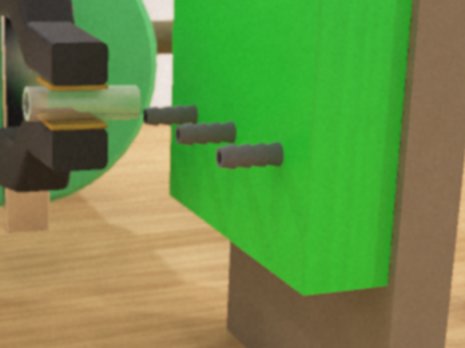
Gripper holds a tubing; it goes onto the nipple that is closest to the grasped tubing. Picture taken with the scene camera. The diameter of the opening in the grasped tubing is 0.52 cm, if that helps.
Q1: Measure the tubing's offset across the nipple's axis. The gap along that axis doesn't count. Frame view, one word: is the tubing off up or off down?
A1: up
